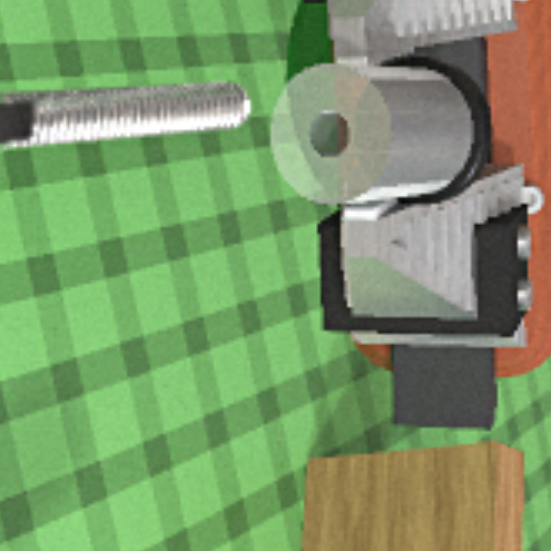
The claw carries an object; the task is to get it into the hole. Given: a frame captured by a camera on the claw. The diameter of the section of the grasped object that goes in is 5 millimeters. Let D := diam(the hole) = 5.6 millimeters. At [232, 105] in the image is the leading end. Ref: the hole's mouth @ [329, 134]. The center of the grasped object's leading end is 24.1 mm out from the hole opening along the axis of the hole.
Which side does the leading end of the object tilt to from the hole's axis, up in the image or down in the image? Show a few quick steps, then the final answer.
Leading end at [232, 105]
20 mm back along its center line: [90, 114]
If it were straight, that would be at [104, 104]
The difference has a component of 9.4 px down in the image
At about 11.05 px/mm, that's 9.4 / 11.05 = 0.9 mm
Its tail end leans asin(0.9 / 20) = 3° that way, so its leading end points up in the image
=> up
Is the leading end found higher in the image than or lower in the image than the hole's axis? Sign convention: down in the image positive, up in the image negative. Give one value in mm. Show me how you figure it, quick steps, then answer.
Leading end at [232, 105], hole at [329, 134]
Gap along the axis ≈ 24.1 mm
Pushed straight in, it lands at [350, 105]
Its miss has a component of 28.1 px up in the image
Scale that way ≈ 8.49 px/mm
Offset = 28.1 / 8.49 = 3.3 mm
=> -3.3
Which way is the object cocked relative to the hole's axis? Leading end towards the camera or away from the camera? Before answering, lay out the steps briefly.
If it were straight, the object would be seen about 35° from end-on
It's seen about 40° from end-on
Its tail end leans 40 - 35 = 5° away from the camera, so its leading end points towards the camera
=> towards
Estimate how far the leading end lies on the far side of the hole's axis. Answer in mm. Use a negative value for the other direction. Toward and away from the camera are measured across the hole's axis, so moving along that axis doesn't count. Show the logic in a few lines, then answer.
Leading end at [232, 105], hole at [329, 134]
Gap along the axis ≈ 24.1 mm
Pushed straight in, it lands at [350, 105]
Its miss has a component of 21.3 px towards the camera
Scale that way ≈ 7.28 px/mm
Offset = 21.3 / 7.28 = 2.9 mm
=> -2.9
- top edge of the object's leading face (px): [231, 81]
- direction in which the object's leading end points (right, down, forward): [0.73, -0.05, 0.68]
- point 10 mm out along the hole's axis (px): [283, 135]
